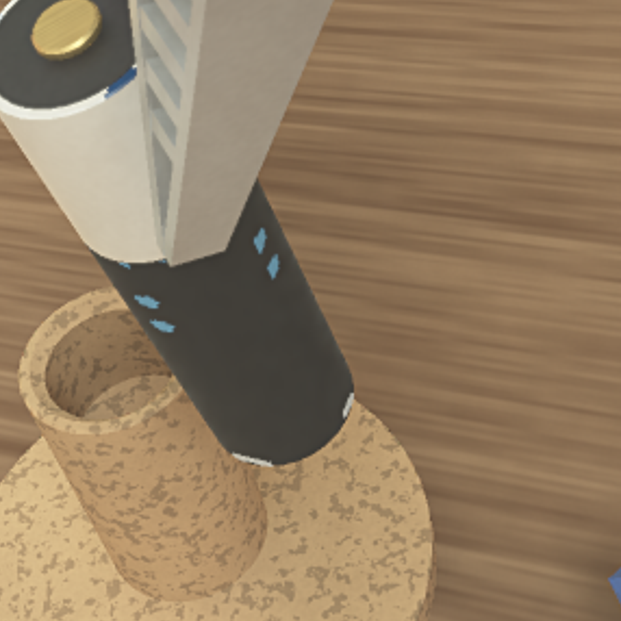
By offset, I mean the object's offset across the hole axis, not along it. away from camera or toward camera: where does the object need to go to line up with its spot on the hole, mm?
away from camera, 20 mm
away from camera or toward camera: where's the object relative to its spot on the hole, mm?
toward camera, 20 mm
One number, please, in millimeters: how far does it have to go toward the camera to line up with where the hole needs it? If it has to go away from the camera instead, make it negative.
-20 mm
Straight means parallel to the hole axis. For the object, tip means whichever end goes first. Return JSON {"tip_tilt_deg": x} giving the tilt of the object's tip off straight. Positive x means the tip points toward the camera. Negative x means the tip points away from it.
{"tip_tilt_deg": -4}
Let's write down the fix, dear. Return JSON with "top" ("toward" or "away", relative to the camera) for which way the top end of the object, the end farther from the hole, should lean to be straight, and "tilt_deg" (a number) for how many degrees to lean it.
{"top": "away", "tilt_deg": 4}
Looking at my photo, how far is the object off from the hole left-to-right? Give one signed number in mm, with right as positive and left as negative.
+18 mm
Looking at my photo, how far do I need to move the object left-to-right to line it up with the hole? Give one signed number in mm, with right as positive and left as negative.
-18 mm
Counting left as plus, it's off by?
-18 mm
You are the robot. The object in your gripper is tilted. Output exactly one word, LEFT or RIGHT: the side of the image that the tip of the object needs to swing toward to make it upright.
LEFT
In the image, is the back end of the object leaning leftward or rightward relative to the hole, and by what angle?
Leftward, 7°
